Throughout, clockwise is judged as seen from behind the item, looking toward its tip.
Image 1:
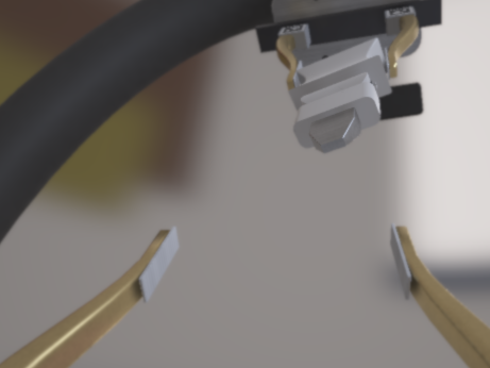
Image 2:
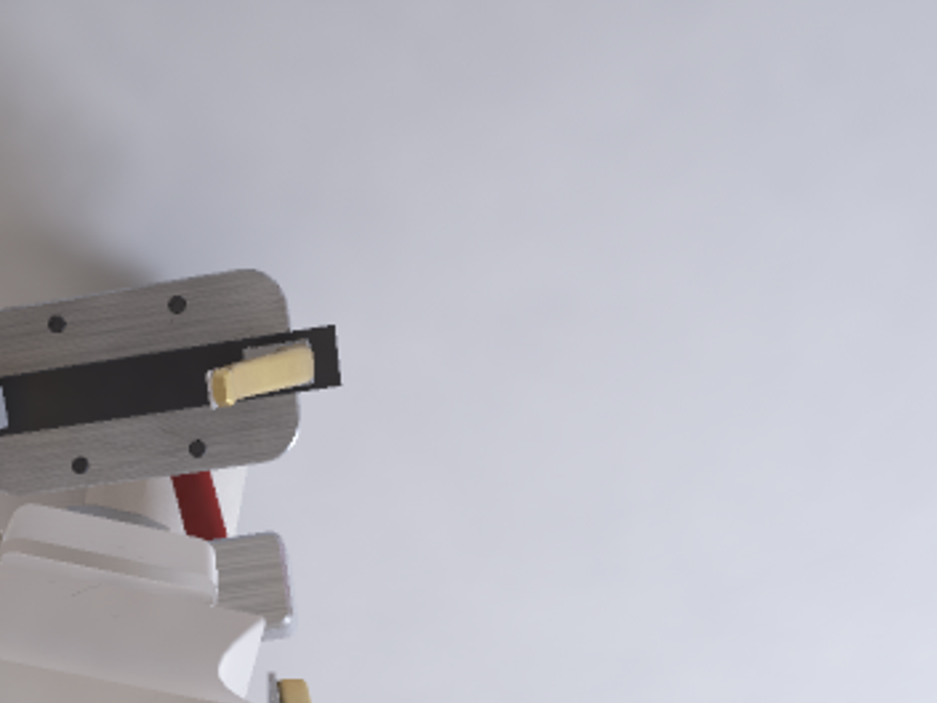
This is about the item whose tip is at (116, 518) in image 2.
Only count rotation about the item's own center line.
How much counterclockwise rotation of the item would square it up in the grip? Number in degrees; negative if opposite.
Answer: 13
